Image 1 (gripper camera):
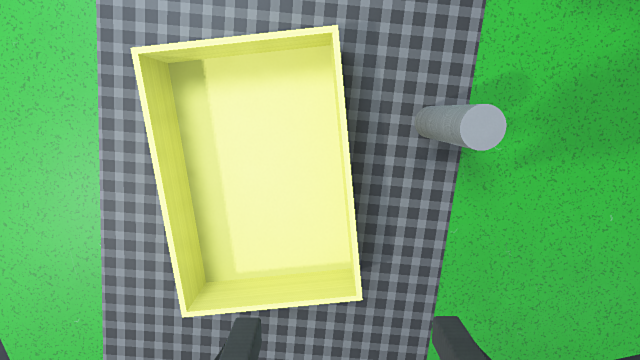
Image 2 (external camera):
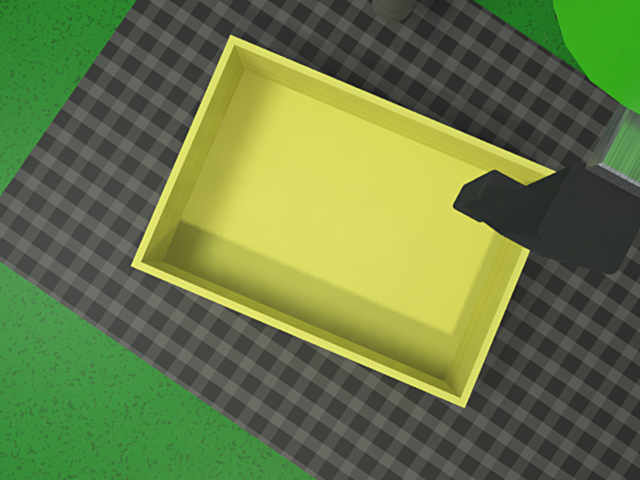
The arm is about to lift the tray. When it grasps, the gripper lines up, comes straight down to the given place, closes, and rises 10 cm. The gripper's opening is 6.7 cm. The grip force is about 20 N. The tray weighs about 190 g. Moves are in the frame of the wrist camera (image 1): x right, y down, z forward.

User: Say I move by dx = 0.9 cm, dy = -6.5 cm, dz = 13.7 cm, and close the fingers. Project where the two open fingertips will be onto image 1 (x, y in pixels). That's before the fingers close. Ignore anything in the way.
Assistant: [301, 172] and [388, 172]

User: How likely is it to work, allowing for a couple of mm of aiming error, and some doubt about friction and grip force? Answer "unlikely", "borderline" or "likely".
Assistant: likely
